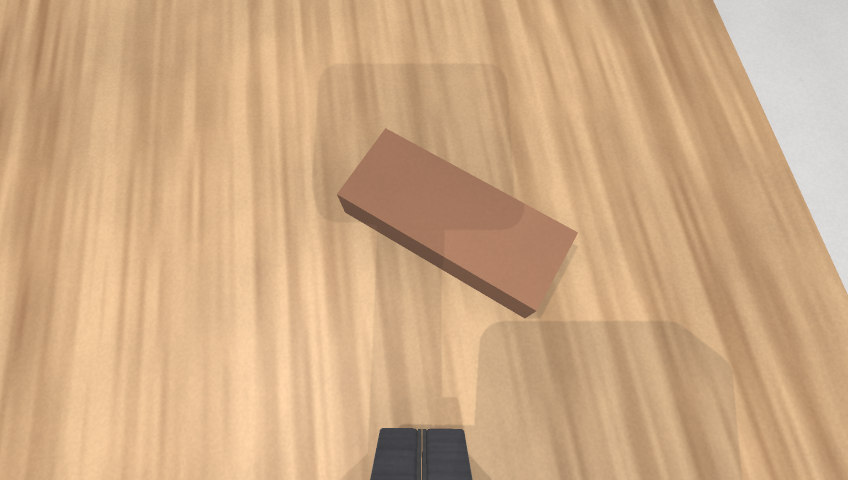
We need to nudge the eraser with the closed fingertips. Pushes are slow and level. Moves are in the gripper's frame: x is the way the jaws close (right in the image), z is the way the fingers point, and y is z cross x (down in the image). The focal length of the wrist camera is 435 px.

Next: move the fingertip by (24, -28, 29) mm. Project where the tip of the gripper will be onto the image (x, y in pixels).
(522, 269)

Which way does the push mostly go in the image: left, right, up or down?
up

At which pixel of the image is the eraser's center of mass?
(454, 221)

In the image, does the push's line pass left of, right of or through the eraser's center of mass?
Right of it

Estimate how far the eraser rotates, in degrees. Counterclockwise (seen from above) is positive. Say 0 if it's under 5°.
23
